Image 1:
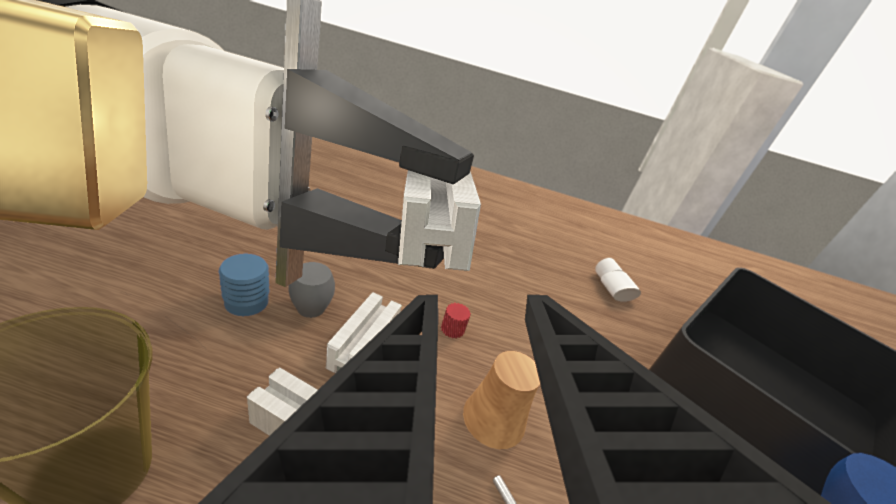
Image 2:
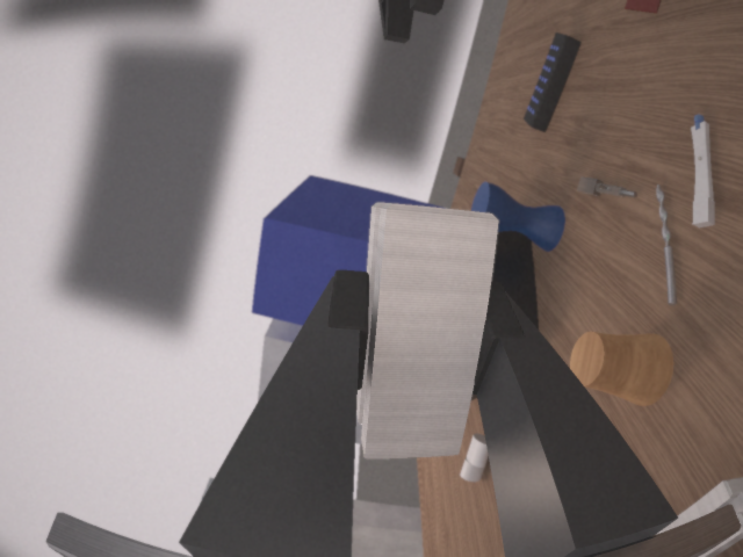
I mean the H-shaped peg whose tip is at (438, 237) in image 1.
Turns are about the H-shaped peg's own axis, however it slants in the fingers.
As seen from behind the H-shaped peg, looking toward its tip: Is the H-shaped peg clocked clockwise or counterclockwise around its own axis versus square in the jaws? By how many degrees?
clockwise, 5°
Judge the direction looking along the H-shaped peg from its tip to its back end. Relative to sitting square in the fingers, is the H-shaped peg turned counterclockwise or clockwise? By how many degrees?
counterclockwise, 5°
